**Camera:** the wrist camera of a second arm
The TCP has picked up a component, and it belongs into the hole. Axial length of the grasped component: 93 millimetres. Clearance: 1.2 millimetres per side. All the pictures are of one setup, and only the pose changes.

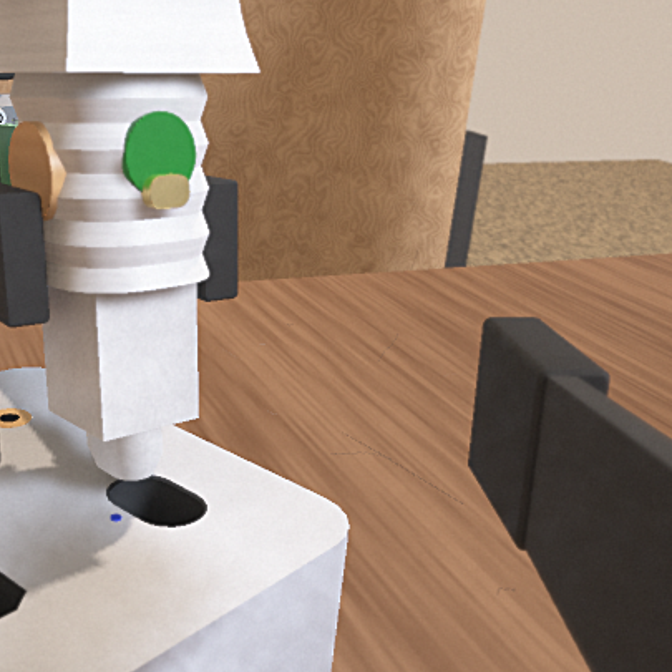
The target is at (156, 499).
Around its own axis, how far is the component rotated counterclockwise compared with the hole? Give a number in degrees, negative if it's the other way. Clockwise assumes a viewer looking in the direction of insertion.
-10
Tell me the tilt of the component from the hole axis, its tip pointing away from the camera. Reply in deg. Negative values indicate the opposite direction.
-6
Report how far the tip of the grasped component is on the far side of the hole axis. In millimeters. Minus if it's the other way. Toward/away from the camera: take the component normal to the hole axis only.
5
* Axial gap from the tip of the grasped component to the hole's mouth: 4 mm

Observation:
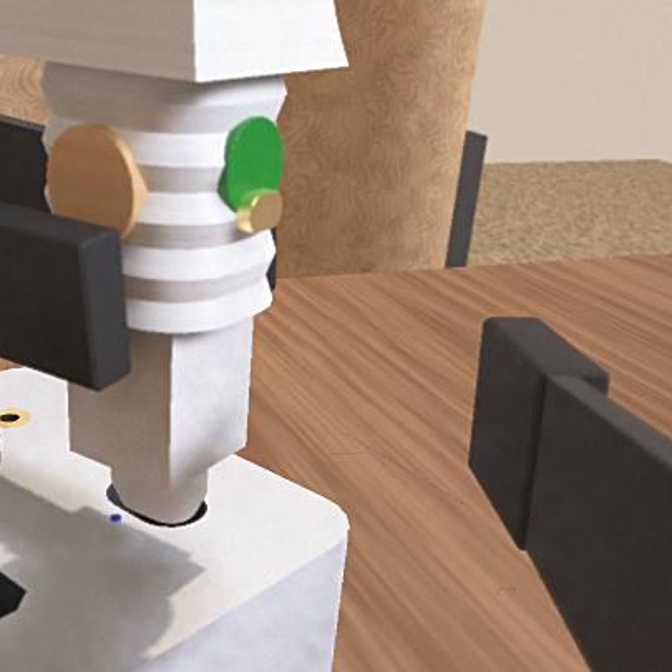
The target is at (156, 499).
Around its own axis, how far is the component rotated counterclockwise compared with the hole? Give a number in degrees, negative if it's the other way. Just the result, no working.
7
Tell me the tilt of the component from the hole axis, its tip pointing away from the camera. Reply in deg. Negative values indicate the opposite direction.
0
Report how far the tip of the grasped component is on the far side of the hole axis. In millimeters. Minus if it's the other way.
-16
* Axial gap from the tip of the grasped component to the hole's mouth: 8 mm

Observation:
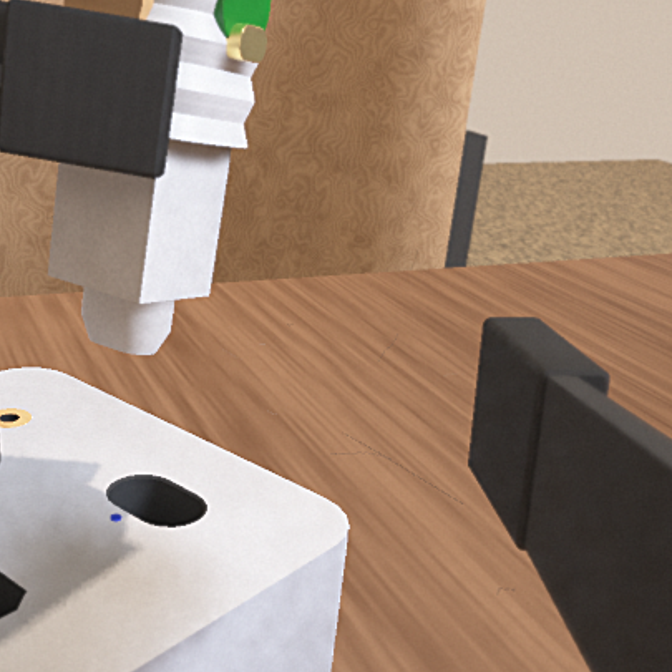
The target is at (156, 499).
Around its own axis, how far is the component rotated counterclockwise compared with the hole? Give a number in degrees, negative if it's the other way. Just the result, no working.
9
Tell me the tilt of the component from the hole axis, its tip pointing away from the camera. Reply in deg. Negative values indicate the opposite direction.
-7
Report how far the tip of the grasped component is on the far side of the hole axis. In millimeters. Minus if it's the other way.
7
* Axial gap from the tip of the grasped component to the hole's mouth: 27 mm

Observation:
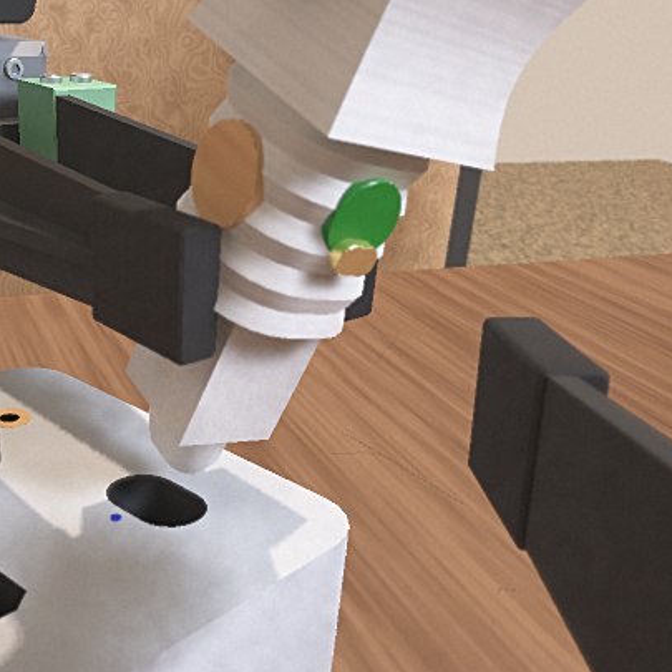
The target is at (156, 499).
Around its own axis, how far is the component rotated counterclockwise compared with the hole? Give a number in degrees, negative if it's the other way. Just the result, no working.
-12
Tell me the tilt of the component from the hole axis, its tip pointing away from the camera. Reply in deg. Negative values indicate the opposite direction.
9
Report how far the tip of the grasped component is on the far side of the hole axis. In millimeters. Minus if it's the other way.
4
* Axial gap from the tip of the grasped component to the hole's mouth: 8 mm

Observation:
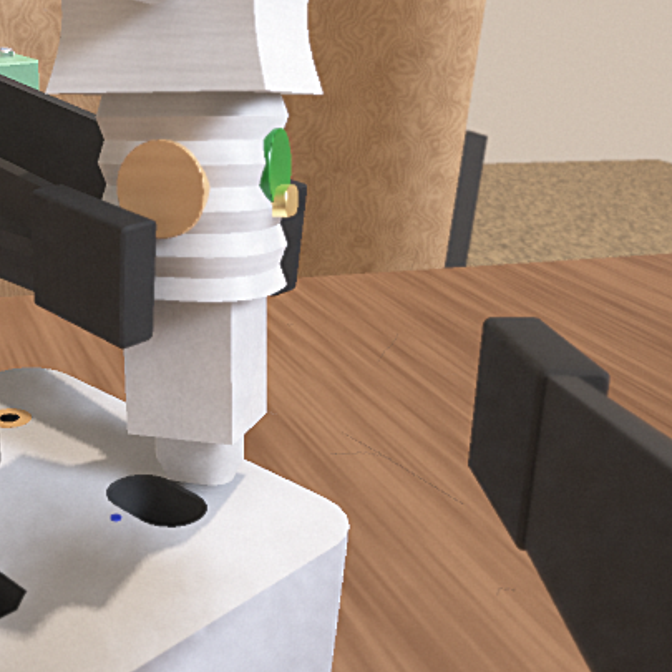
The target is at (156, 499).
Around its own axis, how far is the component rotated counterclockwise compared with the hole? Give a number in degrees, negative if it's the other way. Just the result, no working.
23
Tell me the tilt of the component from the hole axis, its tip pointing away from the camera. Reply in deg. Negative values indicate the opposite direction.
-8
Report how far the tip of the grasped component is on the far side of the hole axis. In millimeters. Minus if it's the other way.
7
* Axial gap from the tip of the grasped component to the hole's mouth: 1 mm

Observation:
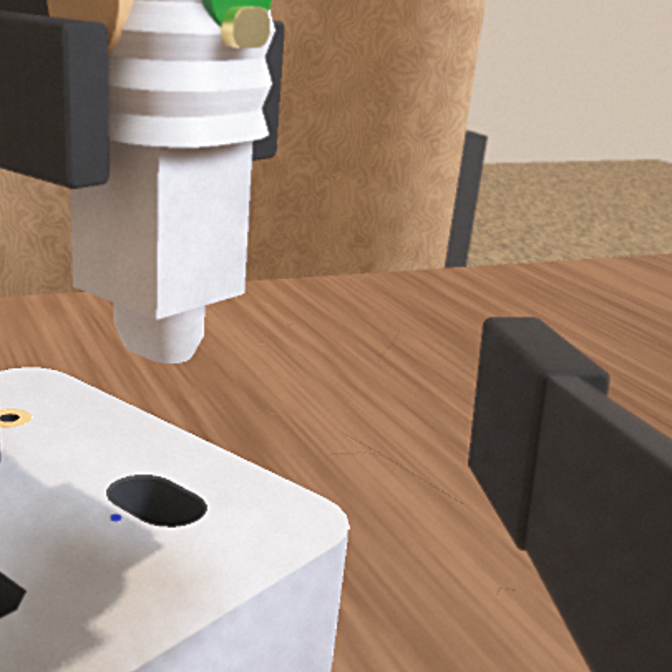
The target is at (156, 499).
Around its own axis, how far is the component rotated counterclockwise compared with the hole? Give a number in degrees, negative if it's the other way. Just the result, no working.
0
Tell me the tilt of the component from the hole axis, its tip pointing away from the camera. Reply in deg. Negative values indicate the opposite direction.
0
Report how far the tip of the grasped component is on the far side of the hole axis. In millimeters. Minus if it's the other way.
0
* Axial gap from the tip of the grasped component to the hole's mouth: 29 mm

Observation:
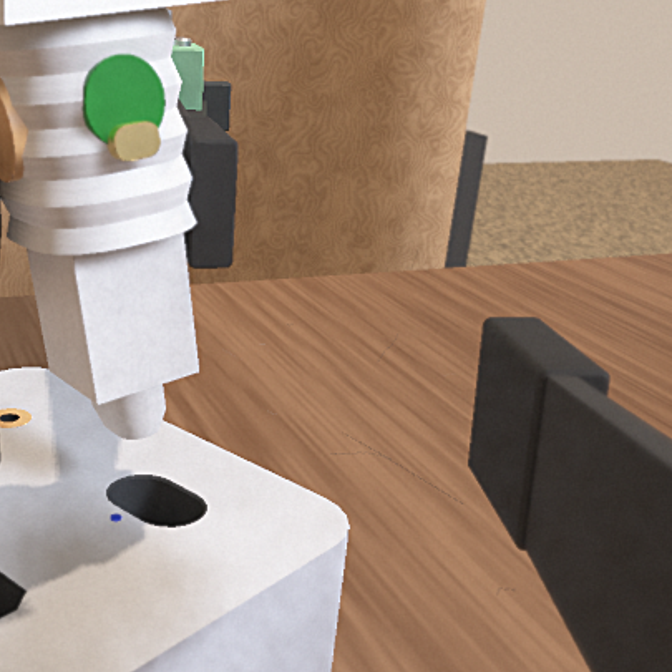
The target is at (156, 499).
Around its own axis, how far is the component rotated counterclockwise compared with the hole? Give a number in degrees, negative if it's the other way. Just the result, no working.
-14
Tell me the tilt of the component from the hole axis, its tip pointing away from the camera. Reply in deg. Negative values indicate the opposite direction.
-1
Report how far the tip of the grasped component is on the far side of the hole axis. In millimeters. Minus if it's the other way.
5
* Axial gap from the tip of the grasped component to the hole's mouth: 13 mm

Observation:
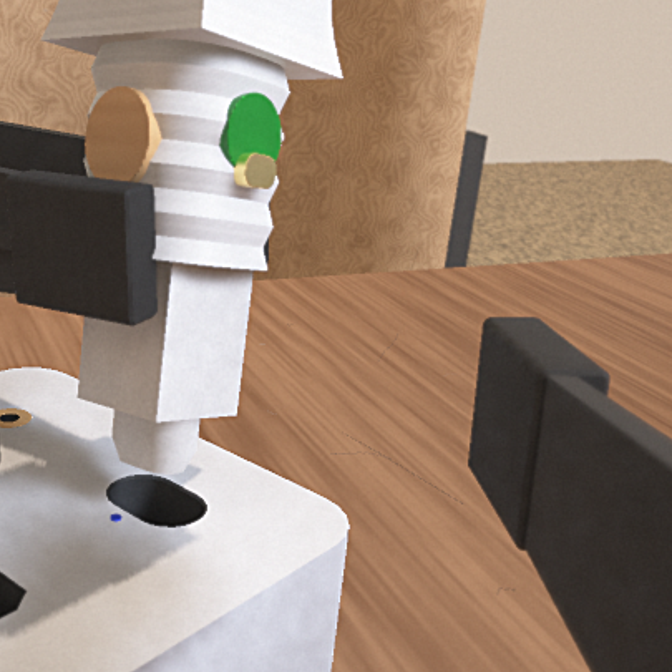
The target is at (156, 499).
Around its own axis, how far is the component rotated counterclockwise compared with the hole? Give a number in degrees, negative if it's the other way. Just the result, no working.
0
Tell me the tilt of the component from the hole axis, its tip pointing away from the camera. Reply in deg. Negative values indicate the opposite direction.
-15
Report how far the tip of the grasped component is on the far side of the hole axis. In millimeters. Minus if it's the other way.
-2
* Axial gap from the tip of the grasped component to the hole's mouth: 8 mm
